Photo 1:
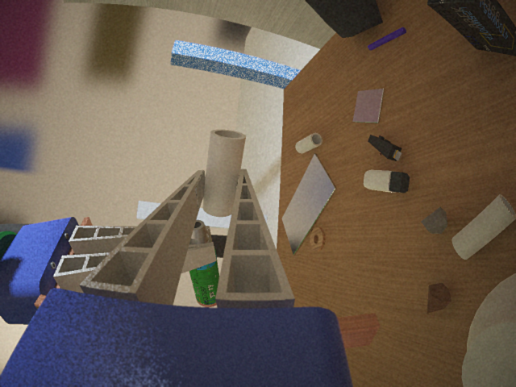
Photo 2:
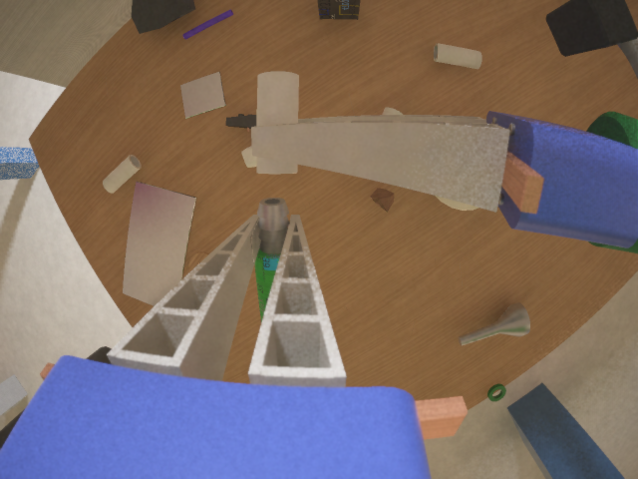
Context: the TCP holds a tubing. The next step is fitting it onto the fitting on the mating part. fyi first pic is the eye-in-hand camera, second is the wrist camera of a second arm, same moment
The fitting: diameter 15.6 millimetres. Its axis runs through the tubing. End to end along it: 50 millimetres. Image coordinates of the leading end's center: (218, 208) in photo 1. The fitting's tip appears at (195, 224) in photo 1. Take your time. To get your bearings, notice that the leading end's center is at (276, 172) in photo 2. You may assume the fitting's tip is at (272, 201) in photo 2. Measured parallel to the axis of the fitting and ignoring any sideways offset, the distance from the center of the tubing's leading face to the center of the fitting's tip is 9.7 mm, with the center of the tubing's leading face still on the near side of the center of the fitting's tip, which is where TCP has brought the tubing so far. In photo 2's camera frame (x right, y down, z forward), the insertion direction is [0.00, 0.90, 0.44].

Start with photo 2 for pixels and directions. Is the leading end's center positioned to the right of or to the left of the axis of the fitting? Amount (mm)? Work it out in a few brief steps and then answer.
Leading end at (276, 172), fitting at (272, 201)
Gap along the axis ≈ 9.7 mm
Pushed straight on, it lands at (277, 190)
Its miss has a component of 5.7 px to the right
Scale that way ≈ 2.02 px/mm
Offset = 5.7 / 2.02 = 2.8 mm
Answer: 2.8 mm right
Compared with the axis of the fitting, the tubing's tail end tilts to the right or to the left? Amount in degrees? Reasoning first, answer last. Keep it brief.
Leading end at (276, 172)
50 mm back along its center line: (278, 76)
If it were straight, that would be at (274, 73)
The difference has a component of 4.2 px to the right
At about 2.04 px/mm, that's 4.2 / 2.04 = 2.1 mm
Its tail end leans asin(2.1 / 50) = 2° that way, so its leading end points to the left
Answer: 2° right
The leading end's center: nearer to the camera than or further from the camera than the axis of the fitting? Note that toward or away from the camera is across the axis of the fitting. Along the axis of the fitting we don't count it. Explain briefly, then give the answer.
Photo 2: leading end at (276, 172), fitting at (272, 201)
Photo 1: leading end at (218, 208), fitting at (195, 224)
Let g be the gap along the axis, d the offset away from photo 2's camera, and s the offset to the right in photo 2
s ≈ 2.8 mm
In photo 2 it looks 14.5 mm out along the axis: 0.94 g + 0.33 d = 14.5
In photo 1 it looks 16.5 mm across the axis (right is positive): 0.99 d + 0.14 s = 16.5
Solving: g = 9.7 mm, d = 16.3 mm
Answer: Further
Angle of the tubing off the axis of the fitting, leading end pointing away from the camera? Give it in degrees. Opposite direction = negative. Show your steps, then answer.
If it were straight, the tubing would be seen about 76° from end-on
It's seen about 87° from end-on
Its tail end leans 87 - 76 = 11° further from the camera, so its leading end points nearer to the camera
Answer: -11
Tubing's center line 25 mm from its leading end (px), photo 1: (222, 173)
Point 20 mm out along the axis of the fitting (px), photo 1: (191, 198)
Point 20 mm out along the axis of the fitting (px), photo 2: (270, 159)
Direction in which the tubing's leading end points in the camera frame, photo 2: [-0.02, 0.97, 0.25]
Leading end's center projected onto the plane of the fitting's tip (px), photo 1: (219, 221)
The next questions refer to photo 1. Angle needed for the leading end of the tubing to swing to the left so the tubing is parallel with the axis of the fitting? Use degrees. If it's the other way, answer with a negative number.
-11
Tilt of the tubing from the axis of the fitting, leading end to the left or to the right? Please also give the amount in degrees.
11° left
